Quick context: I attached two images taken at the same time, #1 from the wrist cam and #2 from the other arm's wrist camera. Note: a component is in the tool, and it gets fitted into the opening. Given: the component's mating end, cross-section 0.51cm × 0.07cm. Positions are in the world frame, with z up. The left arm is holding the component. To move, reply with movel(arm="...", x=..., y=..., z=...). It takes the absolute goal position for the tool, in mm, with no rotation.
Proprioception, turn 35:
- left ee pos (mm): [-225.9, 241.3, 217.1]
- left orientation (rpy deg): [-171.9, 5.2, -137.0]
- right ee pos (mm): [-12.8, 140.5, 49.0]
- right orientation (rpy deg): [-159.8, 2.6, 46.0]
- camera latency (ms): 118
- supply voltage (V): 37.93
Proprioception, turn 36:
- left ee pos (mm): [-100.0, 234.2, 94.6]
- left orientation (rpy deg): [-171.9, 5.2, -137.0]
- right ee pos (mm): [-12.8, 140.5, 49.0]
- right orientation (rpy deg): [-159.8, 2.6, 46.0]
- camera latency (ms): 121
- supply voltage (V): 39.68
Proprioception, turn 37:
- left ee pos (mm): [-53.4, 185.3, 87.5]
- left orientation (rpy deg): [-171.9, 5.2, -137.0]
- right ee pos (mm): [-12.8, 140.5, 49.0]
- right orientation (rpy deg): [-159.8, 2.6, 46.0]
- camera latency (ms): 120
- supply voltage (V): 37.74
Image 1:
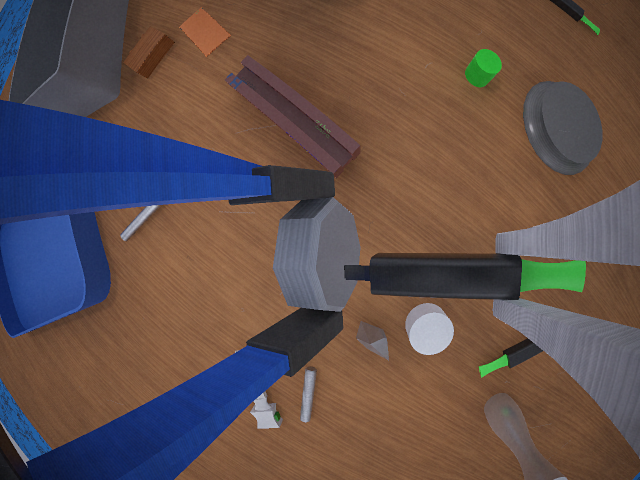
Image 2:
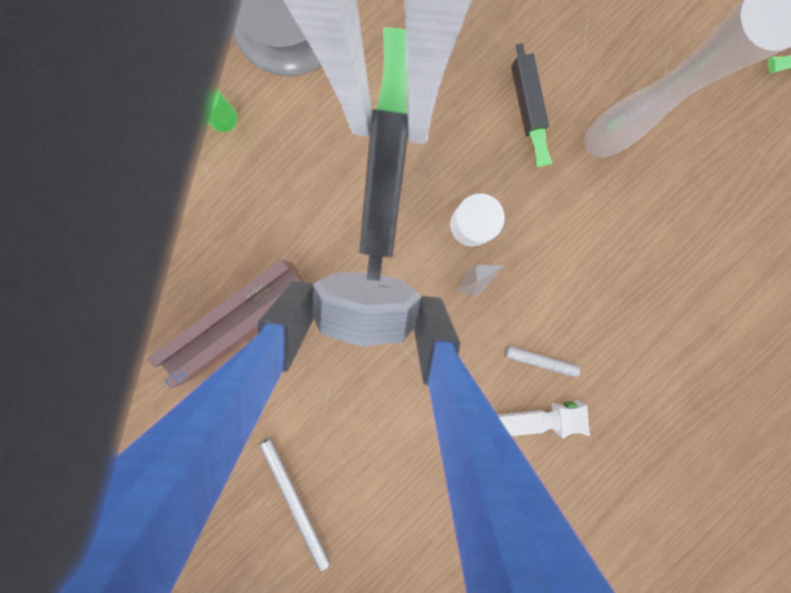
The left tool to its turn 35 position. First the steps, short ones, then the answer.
Now at [-53.4, 185.3, 87.5]
Move by [-172.5, 56.0, 129.6]
x: -53.4 - 172.5 = -225.9
y: 185.3 + 56.0 = 241.3
z: 87.5 + 129.6 = 217.1
Answer: movel(arm="left", x=-225.9, y=241.3, z=217.1)

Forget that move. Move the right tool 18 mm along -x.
movel(arm="right", x=-30.8, y=140.5, z=49.0)
